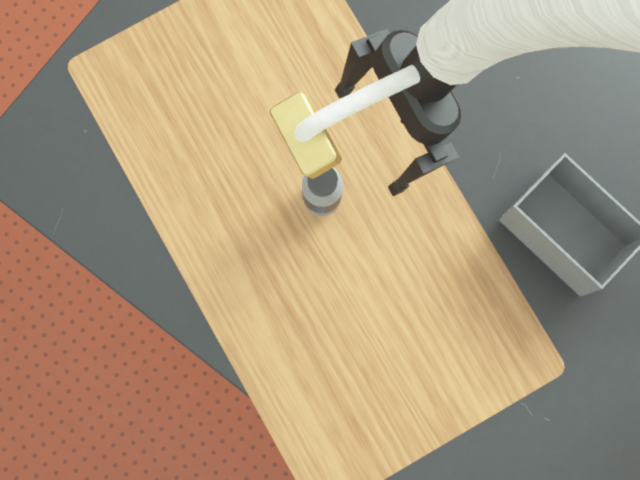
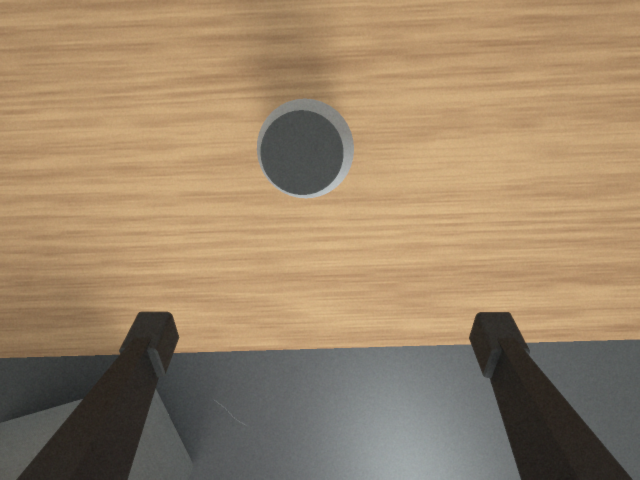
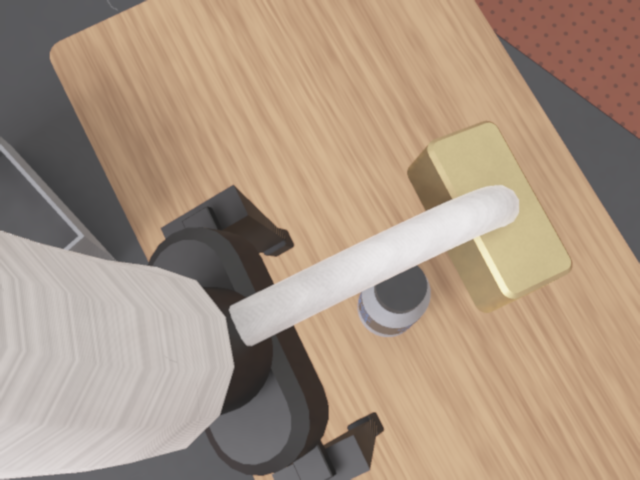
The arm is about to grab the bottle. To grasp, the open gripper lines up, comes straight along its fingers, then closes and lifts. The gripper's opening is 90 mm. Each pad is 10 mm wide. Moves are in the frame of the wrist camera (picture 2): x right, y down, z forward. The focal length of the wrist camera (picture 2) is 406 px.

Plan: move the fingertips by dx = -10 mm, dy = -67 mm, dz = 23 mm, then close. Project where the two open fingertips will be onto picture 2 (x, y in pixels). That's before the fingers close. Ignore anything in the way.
(170, 128) and (418, 127)

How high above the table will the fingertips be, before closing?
72 mm

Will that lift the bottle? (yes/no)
yes
